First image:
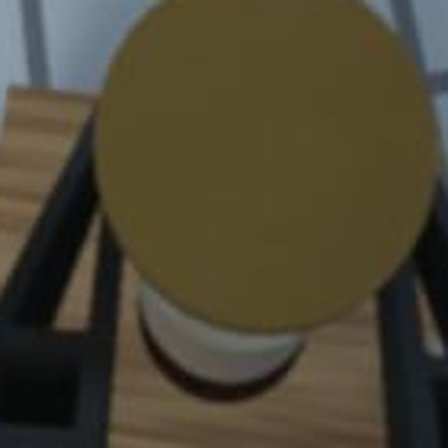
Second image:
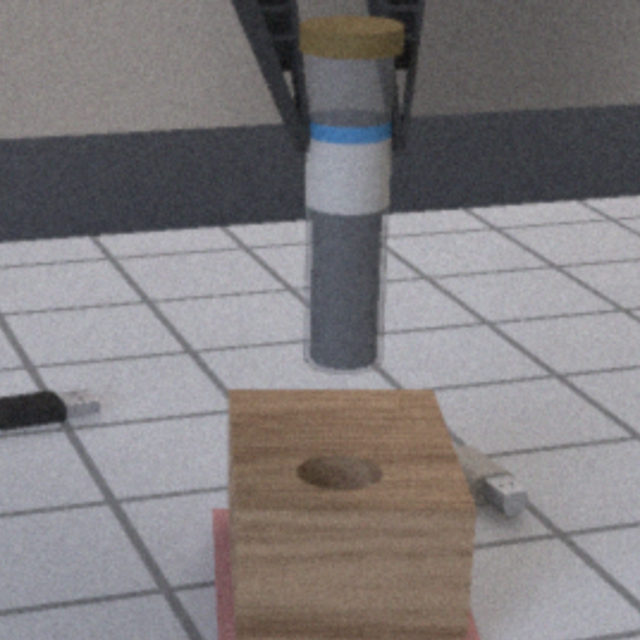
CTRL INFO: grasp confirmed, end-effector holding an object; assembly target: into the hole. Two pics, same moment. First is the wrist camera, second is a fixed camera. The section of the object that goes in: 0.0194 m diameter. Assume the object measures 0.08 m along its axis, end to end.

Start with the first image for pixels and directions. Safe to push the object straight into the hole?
Yes. It's lined up and straight, so guide it straight in.
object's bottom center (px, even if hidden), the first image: [228, 281]
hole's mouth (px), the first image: [223, 304]
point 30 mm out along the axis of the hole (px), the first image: [228, 273]
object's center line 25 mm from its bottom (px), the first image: [236, 249]
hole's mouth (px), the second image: [339, 472]
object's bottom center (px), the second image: [343, 362]
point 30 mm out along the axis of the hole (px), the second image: [343, 359]
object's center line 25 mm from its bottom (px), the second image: [345, 263]
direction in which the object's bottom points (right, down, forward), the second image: [-0.02, 0.89, 0.45]
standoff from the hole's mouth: 29 mm
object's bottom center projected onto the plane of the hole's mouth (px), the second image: [339, 471]
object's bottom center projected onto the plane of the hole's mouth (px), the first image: [223, 310]
